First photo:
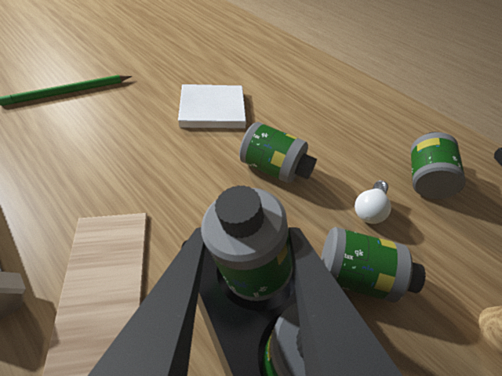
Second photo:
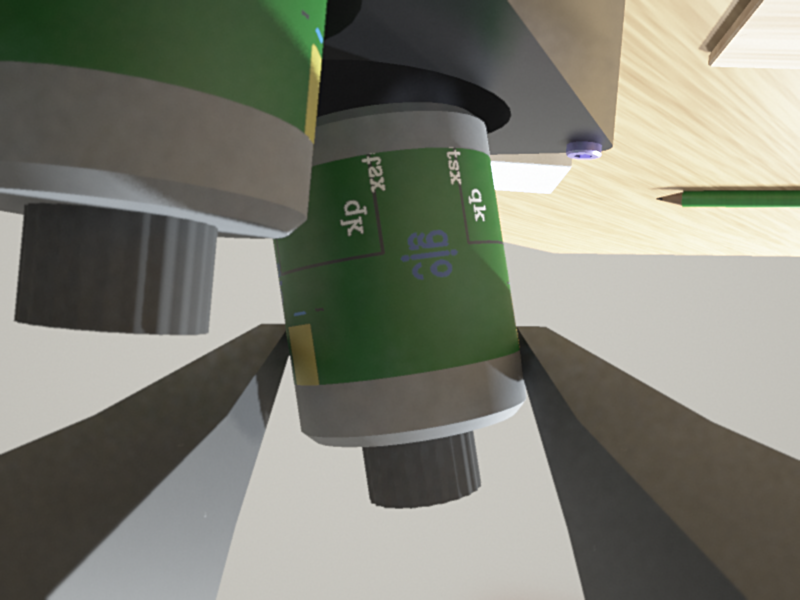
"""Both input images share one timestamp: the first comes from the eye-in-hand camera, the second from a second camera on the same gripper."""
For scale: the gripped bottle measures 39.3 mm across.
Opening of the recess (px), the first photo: x=257, y=269
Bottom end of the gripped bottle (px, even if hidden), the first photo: x=258, y=267
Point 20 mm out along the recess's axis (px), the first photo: x=260, y=253
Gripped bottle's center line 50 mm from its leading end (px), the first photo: x=242, y=219
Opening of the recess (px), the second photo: x=376, y=108
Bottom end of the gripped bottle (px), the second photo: x=372, y=136
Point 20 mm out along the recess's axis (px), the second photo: x=366, y=221
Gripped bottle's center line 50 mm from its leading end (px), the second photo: x=414, y=419
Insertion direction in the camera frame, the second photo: [0.09, -1.00, 0.01]
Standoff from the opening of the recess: 5.2 mm
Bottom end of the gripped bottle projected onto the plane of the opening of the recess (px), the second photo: x=374, y=107
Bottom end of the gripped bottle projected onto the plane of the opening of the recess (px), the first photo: x=257, y=271
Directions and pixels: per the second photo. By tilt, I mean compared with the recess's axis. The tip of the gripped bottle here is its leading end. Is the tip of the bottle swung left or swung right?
It's swung left.
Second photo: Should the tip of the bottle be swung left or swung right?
It should be swung right.
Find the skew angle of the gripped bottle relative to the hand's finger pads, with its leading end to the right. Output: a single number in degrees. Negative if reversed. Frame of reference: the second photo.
-9
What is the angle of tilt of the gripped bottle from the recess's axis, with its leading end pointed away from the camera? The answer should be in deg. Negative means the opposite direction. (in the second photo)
2
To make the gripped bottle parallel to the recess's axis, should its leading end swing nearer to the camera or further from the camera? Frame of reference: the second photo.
Nearer
